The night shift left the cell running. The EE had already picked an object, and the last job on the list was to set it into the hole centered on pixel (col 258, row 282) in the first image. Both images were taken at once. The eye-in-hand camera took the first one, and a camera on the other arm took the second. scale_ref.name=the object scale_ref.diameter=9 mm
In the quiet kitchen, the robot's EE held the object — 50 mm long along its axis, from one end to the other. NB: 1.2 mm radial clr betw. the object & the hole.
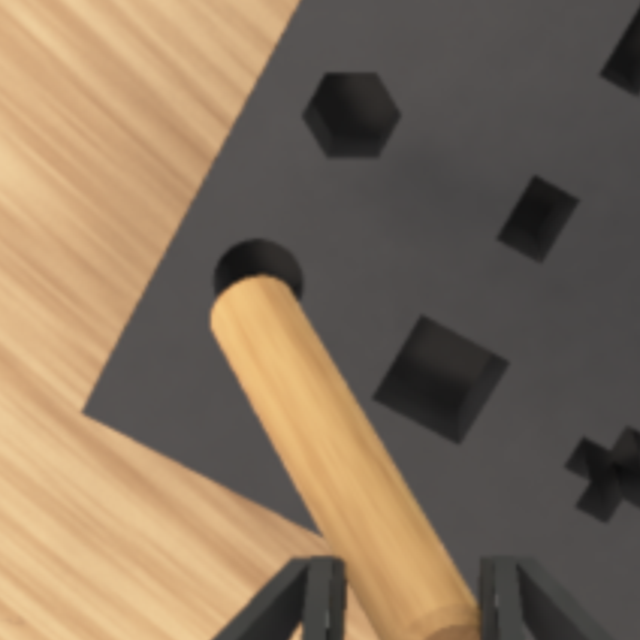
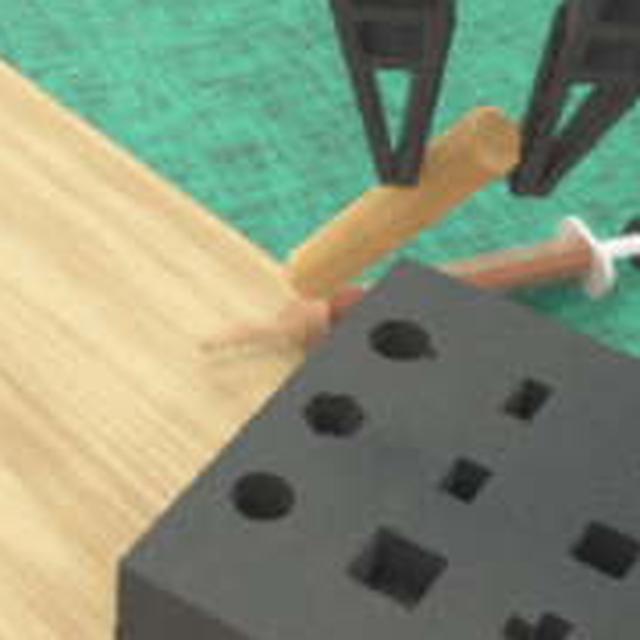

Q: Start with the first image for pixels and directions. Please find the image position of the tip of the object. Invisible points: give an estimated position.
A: (248,305)

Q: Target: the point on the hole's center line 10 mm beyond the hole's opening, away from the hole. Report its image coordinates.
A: (251,305)

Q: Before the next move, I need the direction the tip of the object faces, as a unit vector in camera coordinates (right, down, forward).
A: [-0.40, -0.63, 0.67]

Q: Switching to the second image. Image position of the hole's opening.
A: (262,496)

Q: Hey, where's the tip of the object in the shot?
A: (307,276)

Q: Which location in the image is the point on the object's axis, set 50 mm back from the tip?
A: (497,134)

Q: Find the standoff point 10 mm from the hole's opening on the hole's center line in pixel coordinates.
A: (267,457)

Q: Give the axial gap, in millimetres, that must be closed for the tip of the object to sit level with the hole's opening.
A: 42.2 mm

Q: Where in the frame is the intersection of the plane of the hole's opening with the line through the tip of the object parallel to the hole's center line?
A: (280,457)

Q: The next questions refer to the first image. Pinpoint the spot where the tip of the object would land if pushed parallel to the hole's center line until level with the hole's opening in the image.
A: (278,208)

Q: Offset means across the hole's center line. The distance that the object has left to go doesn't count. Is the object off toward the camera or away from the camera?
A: toward the camera

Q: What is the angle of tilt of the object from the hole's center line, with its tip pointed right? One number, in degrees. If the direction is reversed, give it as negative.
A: -30

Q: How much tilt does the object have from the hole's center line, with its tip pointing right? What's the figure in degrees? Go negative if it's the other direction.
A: -30

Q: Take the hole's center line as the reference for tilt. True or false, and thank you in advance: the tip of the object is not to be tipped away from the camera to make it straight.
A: False

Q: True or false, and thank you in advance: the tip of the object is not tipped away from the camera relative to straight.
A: True

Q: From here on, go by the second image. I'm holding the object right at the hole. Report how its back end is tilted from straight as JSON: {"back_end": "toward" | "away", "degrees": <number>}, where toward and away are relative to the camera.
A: {"back_end": "toward", "degrees": 22}
